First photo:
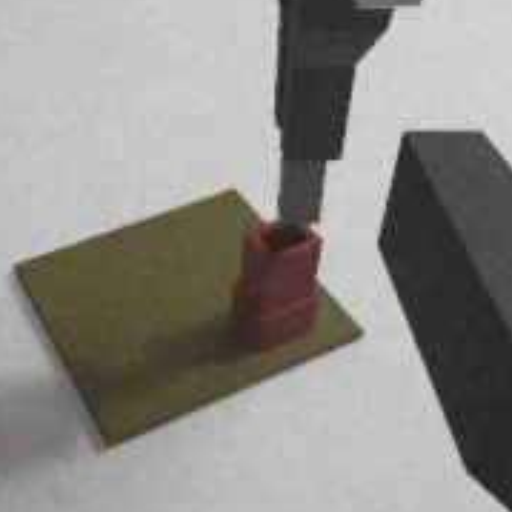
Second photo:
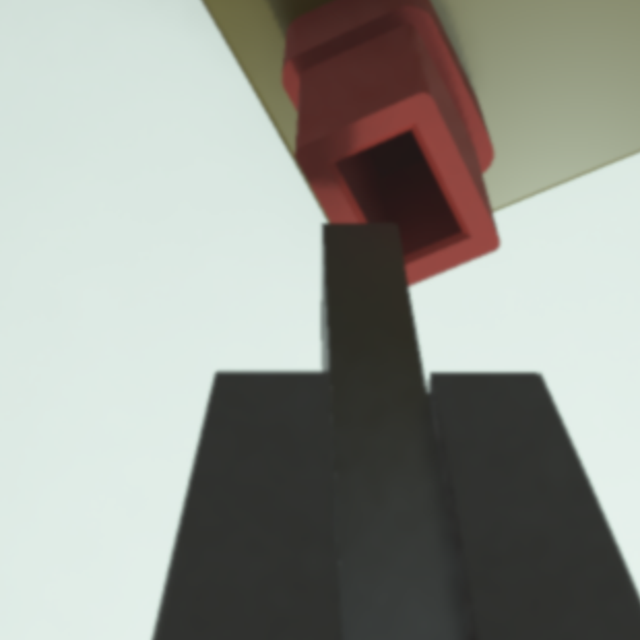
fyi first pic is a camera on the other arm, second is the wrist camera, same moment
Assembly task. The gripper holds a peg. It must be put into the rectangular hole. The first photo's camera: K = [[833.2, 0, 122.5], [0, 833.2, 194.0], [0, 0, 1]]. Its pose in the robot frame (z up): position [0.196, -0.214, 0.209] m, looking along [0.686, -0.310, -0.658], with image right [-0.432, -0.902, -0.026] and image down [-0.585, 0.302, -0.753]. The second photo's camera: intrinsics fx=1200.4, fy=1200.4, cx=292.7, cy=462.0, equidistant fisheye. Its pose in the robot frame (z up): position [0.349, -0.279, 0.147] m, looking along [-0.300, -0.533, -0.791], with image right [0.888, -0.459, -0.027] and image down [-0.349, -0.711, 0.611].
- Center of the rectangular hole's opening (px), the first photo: (283, 236)
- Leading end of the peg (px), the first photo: (297, 217)
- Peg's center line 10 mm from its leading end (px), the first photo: (300, 189)
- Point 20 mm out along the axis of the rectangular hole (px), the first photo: (291, 183)
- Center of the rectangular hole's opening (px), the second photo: (400, 200)
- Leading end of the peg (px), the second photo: (357, 276)
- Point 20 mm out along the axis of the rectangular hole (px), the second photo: (412, 304)
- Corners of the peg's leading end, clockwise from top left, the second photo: (321, 221), (397, 222), (392, 328), (320, 328)
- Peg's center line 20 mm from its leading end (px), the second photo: (370, 398)
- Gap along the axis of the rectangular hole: 1.13 cm
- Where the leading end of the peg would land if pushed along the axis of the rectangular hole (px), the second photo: (355, 220)
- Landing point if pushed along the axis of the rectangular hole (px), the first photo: (293, 246)
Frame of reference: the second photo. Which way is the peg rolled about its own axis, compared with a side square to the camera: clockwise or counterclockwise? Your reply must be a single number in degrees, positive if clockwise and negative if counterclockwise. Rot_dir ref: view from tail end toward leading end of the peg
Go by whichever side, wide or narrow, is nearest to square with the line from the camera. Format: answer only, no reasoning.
7
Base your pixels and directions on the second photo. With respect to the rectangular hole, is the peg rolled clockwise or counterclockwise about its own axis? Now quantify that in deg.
27° clockwise
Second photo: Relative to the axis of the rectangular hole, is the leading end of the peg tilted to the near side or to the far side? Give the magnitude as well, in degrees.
2° to the far side
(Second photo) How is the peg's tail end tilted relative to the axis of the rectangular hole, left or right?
Right
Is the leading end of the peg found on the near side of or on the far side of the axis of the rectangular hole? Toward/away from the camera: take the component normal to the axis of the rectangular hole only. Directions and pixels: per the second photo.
Far side
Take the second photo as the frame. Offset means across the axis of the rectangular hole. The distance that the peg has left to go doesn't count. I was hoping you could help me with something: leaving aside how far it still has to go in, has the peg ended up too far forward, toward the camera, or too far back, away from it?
back
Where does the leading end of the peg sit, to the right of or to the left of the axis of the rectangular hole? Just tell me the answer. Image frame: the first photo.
Right
